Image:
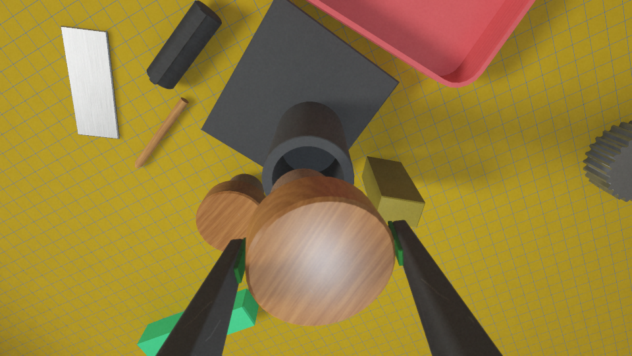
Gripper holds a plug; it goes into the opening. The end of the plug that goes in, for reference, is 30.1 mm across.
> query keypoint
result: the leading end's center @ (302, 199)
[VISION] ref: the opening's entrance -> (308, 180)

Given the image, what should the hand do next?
Swing the plug's tail end 9° left and 3° away from the camera, pivoting on its leading end. Move the plug 1.9 mm right and 1.1 mm towards the camera. Then slide it straight in.
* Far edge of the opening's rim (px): (306, 212)
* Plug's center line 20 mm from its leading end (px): (309, 224)
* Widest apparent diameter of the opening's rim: 72 px
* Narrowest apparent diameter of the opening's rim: 65 px
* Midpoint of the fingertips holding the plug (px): (317, 236)
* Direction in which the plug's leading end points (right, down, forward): [-0.16, -0.37, 0.92]
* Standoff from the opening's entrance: 15.5 mm
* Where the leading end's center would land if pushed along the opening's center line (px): (303, 182)
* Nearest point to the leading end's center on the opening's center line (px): (307, 197)
